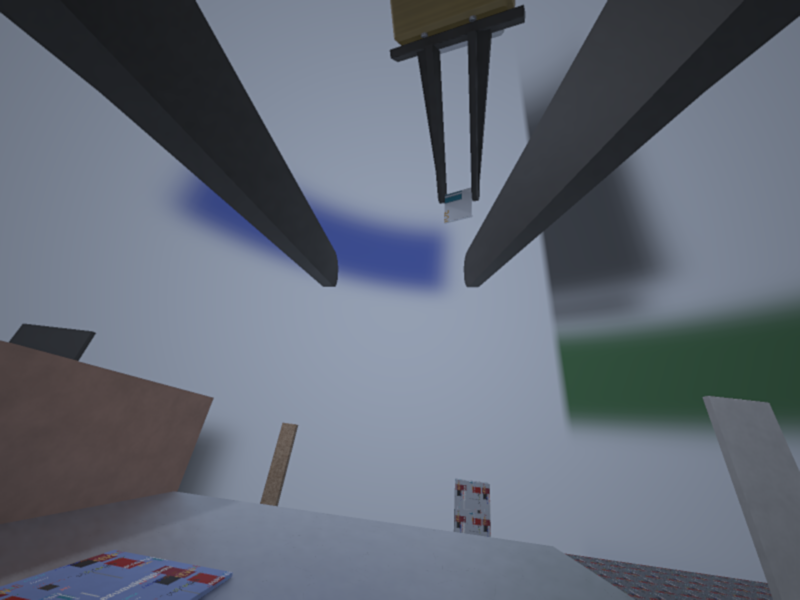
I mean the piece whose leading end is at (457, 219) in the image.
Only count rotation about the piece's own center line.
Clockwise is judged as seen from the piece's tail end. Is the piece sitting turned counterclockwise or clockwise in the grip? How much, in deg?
6 deg clockwise
